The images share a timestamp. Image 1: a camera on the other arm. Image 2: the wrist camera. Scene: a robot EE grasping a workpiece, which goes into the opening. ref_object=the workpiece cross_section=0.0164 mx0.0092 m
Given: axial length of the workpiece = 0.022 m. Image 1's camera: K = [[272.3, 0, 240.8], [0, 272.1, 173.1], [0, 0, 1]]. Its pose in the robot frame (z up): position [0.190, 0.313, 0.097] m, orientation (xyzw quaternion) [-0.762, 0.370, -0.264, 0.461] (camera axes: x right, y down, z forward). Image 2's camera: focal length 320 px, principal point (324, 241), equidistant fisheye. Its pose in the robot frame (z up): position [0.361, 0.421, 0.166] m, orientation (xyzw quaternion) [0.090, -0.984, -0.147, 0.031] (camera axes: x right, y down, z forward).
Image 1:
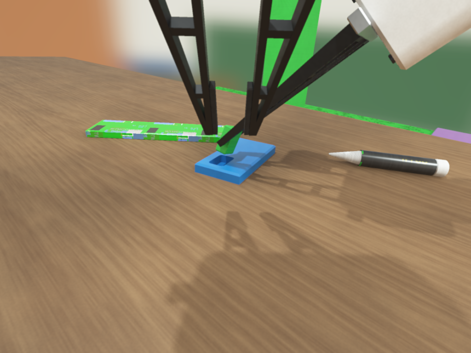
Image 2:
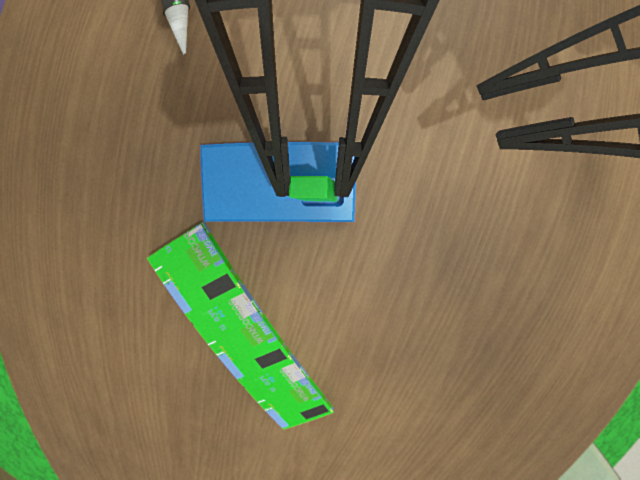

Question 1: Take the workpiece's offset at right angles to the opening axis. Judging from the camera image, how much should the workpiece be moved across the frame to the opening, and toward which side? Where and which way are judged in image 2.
1.0 mm toward the right
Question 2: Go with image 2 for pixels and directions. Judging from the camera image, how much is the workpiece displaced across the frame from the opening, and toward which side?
1.0 mm toward the left
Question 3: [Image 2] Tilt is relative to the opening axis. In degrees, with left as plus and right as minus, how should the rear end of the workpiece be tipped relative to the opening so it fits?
-16.3°
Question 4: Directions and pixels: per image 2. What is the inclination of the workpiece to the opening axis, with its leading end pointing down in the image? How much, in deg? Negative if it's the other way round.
13.8
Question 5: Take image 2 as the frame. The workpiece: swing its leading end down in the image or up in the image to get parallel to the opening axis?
Up
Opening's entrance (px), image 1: (221, 160)
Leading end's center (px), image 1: (224, 152)
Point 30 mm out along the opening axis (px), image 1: (222, 124)
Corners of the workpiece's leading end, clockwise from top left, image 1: (215, 150), (224, 149), (231, 153), (224, 154)
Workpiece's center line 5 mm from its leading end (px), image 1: (226, 146)
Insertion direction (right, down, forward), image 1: [-0.06, 0.90, 0.43]
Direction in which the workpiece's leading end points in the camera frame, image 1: [-0.39, 0.88, 0.26]
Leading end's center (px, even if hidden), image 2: (321, 191)
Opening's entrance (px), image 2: (322, 192)
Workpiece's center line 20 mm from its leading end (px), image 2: (308, 187)
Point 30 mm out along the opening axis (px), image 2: (325, 203)
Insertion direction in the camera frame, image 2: [-0.04, -0.30, 0.95]
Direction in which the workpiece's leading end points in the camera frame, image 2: [0.25, -0.05, 0.97]
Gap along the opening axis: 7.1 mm
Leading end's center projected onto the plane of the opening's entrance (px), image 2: (320, 189)
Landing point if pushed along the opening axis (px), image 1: (223, 160)
